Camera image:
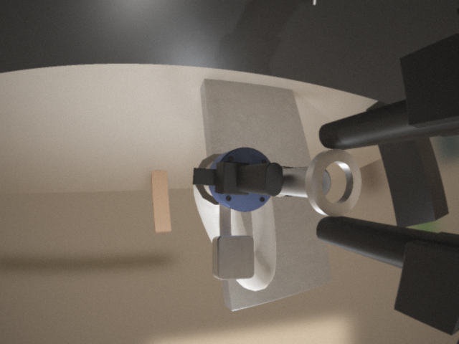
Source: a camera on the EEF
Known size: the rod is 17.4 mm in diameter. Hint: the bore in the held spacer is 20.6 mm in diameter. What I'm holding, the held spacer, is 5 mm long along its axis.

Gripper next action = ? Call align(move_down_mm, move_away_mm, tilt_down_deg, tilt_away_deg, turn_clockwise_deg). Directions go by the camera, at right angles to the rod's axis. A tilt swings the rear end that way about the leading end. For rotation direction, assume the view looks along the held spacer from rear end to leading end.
align(0.0, 0.0, 0, 0, 0)
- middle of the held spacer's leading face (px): (331, 182)
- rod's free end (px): (320, 182)
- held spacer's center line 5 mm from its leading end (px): (338, 182)
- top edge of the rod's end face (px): (321, 169)
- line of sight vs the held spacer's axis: 39 degrees
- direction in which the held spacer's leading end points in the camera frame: [-0.27, 0.02, 0.96]
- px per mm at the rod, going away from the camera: 1.5
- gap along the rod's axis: 9.1 mm
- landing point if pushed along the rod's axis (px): (320, 182)
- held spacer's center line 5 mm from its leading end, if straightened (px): (338, 182)
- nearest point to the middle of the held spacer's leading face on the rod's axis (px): (331, 182)
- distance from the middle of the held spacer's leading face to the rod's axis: 0.0 mm
